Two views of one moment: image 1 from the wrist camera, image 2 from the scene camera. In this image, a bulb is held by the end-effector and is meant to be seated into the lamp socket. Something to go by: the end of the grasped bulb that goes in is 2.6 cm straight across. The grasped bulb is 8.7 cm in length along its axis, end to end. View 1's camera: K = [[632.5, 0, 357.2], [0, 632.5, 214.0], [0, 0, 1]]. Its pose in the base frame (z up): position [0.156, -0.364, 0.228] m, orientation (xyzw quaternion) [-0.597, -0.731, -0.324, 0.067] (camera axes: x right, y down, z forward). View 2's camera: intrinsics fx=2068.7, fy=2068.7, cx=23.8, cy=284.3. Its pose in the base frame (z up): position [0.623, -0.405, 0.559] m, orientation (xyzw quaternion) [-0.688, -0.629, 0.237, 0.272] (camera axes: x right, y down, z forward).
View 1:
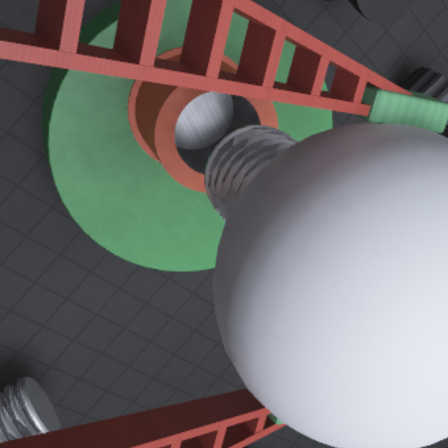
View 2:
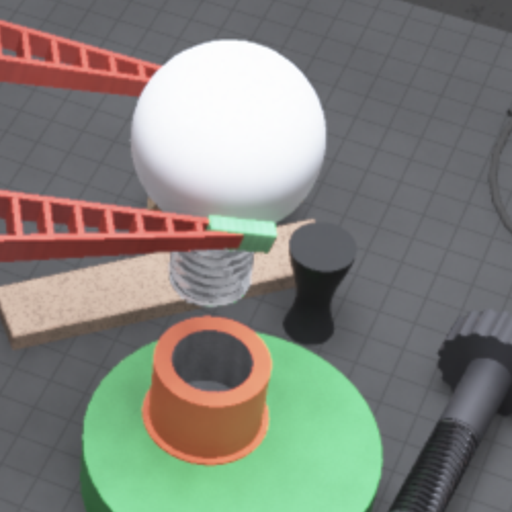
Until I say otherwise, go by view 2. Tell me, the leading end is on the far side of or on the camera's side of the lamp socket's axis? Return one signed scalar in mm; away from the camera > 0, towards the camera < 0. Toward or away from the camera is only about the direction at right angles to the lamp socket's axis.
0.1
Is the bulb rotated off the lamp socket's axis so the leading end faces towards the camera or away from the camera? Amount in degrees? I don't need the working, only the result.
towards, 1 deg
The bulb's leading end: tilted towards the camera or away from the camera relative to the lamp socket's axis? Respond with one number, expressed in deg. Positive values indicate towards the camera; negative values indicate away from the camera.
1
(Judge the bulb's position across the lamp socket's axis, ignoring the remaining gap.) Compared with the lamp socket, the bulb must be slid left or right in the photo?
Right
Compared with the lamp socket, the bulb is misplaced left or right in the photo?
Left
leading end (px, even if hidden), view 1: [252, 172]
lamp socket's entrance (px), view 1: [219, 134]
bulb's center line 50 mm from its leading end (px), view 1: [351, 260]
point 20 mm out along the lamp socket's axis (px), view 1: [242, 155]
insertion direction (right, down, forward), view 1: [-0.48, -0.39, 0.78]
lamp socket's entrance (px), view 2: [212, 360]
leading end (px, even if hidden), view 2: [209, 279]
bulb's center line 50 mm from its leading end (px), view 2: [224, 161]
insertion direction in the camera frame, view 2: [-0.02, 0.67, 0.74]
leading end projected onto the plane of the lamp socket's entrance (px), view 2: [199, 358]
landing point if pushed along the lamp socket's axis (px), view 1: [206, 128]
